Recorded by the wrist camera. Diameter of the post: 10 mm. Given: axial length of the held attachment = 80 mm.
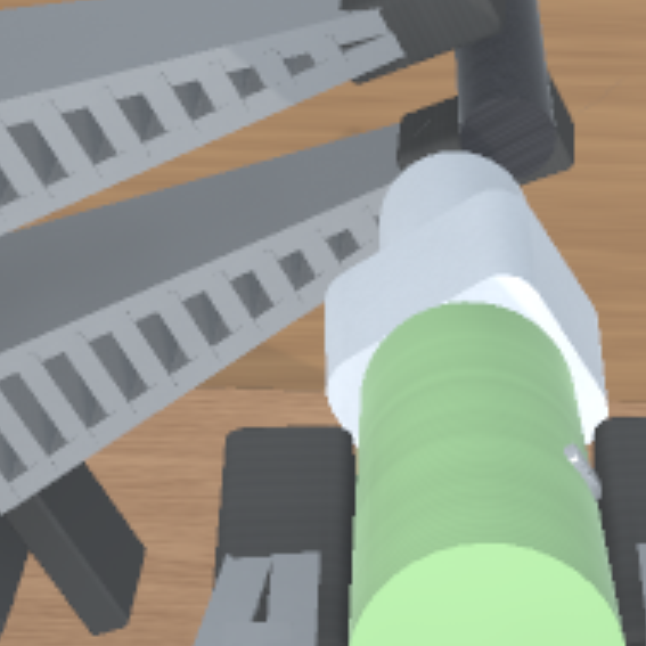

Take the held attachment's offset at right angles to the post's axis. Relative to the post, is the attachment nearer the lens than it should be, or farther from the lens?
Farther
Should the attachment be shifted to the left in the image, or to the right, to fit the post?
It should be shifted to the right.
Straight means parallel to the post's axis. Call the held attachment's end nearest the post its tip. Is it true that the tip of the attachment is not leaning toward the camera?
Yes
